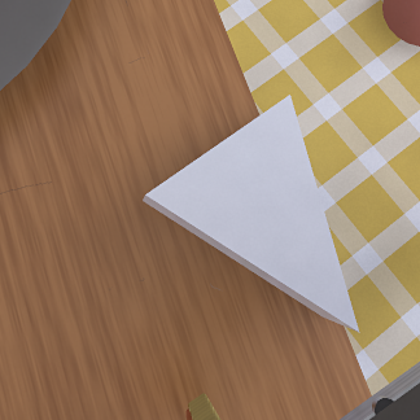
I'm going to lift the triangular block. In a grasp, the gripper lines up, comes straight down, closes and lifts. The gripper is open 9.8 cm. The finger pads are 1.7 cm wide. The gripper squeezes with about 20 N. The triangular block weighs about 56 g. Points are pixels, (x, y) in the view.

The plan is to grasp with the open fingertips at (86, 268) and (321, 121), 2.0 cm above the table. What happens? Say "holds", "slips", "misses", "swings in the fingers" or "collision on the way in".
holds
